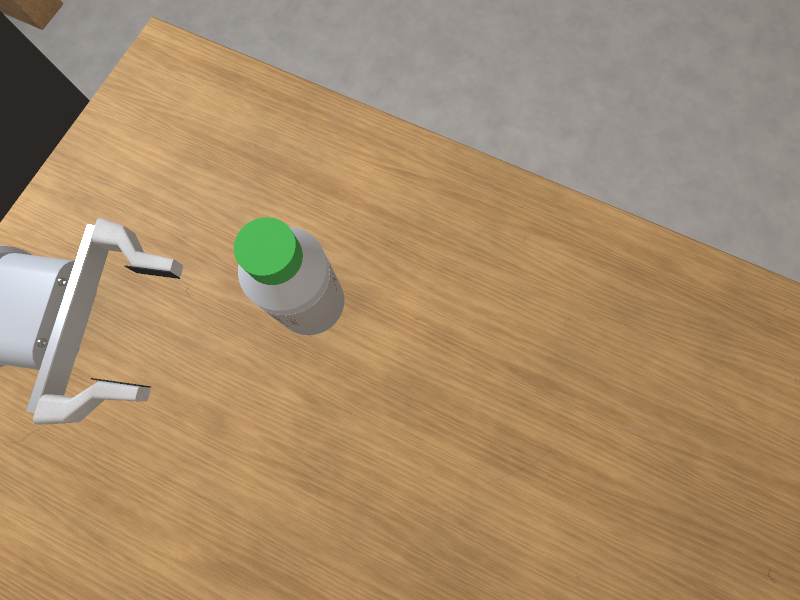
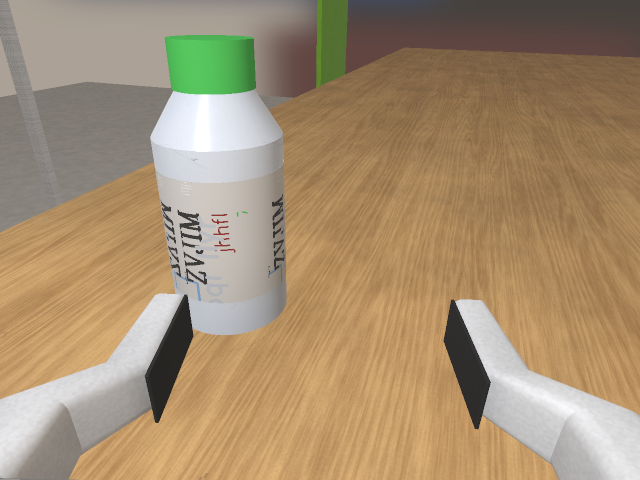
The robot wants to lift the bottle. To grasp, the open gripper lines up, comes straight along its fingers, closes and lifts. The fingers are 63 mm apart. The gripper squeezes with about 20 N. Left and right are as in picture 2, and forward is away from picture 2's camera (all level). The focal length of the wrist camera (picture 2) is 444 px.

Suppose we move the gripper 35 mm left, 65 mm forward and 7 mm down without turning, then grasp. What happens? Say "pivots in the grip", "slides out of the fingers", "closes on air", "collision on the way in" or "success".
success

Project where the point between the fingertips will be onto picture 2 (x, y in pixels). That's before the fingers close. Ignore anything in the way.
(227, 227)

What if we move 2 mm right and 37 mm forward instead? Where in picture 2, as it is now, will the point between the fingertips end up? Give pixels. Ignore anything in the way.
(325, 246)

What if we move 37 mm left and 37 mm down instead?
(185, 421)

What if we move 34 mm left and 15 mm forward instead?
(193, 282)

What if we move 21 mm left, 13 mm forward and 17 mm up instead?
(236, 232)
